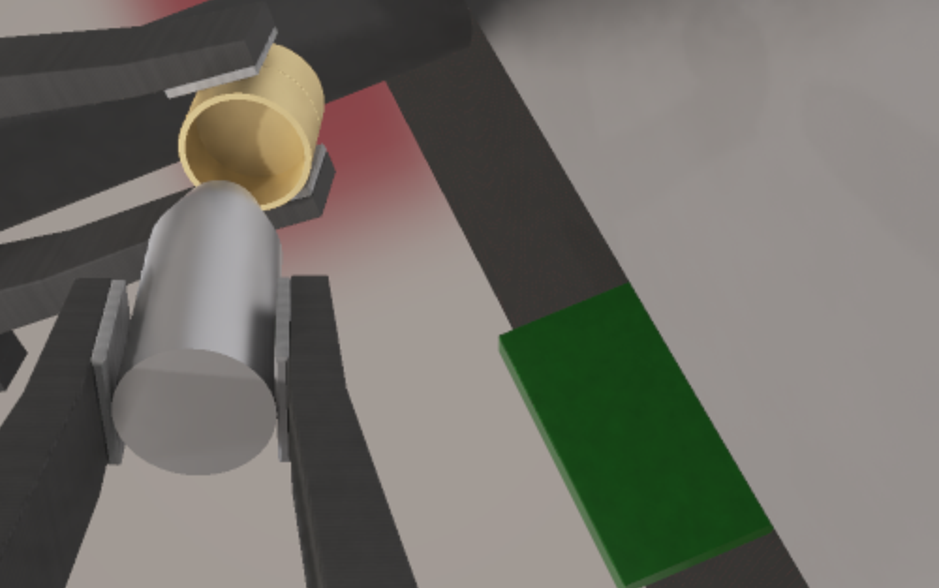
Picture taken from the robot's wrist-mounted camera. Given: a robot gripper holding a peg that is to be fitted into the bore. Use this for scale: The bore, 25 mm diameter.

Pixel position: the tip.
(220, 215)

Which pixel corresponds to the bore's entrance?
(244, 154)

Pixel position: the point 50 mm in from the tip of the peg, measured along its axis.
(198, 385)

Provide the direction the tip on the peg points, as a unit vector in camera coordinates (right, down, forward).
[-0.04, -0.58, 0.82]

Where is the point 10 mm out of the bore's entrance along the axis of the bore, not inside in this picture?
(236, 179)

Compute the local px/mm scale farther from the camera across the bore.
4.2

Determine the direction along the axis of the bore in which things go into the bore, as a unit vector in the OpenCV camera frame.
[0.09, -0.63, 0.77]

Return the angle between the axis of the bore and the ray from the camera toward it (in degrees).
32°

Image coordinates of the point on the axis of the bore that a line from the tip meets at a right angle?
(217, 238)

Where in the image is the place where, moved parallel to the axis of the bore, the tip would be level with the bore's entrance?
(248, 132)

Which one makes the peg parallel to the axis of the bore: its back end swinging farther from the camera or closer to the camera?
farther

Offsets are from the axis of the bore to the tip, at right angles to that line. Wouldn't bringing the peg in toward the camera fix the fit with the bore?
No

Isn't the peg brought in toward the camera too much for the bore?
Yes

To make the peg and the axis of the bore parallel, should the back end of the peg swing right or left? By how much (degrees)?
left, 5°

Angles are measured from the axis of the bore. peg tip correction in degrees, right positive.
5

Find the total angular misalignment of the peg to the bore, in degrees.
8°
